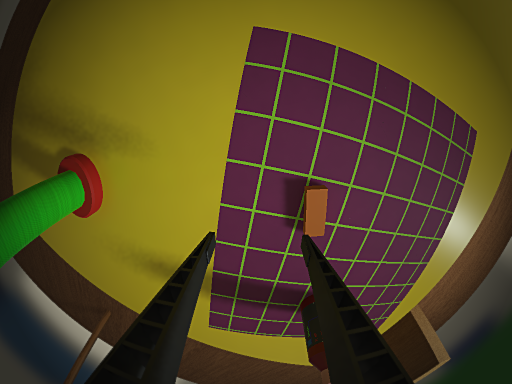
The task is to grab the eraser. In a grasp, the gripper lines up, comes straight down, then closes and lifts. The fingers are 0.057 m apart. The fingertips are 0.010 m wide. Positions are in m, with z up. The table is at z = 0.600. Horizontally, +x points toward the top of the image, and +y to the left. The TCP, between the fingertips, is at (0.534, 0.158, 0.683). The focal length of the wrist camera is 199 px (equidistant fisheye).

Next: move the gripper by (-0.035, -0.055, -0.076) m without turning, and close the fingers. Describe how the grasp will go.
It's held firmly, and lifts cleanly.

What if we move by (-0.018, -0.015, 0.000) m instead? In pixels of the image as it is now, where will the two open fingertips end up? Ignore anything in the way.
(239, 260) and (319, 261)

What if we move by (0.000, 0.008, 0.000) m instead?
(204, 237) and (290, 240)
